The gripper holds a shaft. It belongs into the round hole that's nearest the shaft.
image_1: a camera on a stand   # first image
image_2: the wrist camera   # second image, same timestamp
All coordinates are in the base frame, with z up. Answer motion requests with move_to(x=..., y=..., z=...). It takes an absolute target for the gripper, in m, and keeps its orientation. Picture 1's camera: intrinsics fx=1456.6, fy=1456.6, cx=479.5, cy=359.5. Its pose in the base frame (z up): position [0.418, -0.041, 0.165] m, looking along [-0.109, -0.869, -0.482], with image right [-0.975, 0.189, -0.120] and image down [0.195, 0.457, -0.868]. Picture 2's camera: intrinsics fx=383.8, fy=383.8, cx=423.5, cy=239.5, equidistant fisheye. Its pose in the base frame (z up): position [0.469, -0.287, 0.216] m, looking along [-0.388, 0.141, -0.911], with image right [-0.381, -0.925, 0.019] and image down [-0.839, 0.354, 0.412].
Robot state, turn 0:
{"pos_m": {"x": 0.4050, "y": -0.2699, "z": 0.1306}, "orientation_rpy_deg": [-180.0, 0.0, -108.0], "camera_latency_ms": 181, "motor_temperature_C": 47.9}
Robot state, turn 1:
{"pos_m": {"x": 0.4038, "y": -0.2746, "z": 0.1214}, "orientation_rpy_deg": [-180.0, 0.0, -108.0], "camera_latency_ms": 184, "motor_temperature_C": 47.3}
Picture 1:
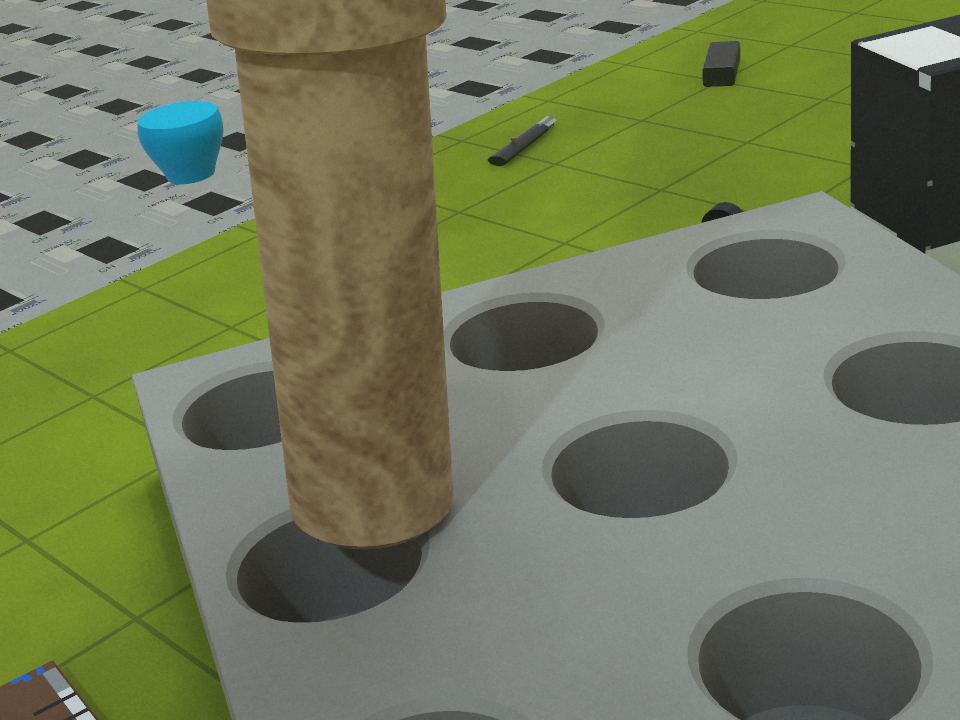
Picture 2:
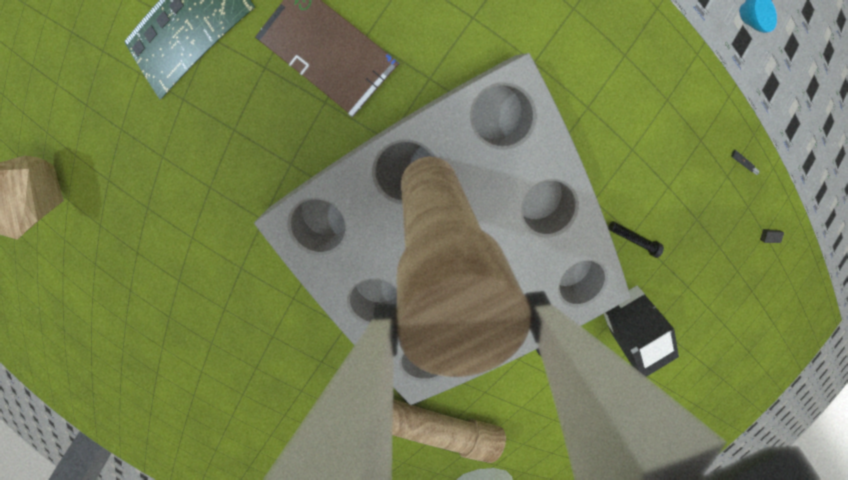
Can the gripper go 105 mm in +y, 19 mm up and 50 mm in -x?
move_to(x=0.3538, y=-0.1696, z=0.1404)
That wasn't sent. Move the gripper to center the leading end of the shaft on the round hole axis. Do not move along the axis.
move_to(x=0.4136, y=-0.2646, z=0.1214)
